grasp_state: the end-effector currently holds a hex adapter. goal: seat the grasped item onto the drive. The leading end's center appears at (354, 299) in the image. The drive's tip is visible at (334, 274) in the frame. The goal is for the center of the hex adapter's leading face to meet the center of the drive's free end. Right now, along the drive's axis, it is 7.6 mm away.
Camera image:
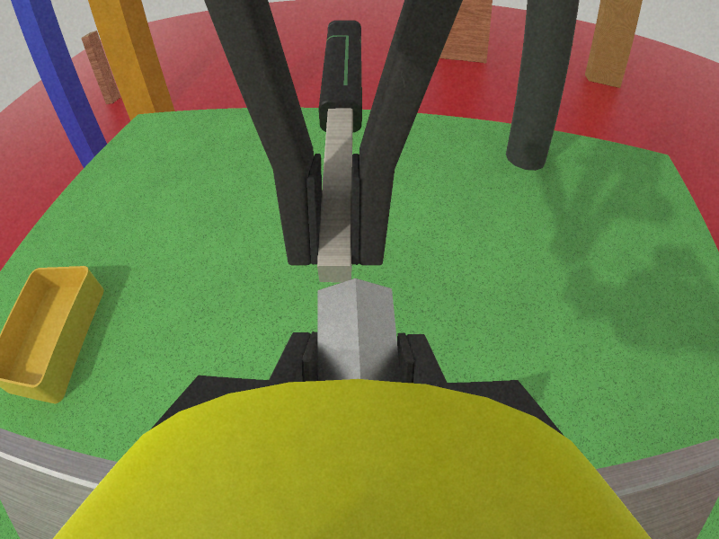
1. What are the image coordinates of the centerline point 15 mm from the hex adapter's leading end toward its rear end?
(356, 349)
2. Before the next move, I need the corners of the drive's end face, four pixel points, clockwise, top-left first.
(317, 265), (351, 266), (351, 282), (319, 282)
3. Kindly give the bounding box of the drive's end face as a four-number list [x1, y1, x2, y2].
[317, 265, 351, 282]
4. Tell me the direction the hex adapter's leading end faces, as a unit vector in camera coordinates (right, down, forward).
[-0.05, -0.84, 0.55]
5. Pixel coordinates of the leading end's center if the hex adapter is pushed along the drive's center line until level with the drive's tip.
(354, 275)
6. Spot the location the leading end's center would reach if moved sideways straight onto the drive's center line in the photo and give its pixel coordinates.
(334, 298)
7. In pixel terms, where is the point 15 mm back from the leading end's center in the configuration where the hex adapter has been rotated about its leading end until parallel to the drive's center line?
(354, 350)
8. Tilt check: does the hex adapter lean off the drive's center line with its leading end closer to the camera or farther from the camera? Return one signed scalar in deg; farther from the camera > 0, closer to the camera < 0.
3
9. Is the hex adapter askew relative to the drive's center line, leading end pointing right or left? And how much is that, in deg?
2° left
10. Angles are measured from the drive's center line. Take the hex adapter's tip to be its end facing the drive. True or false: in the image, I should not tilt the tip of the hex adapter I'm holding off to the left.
True
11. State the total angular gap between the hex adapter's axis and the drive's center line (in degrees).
4
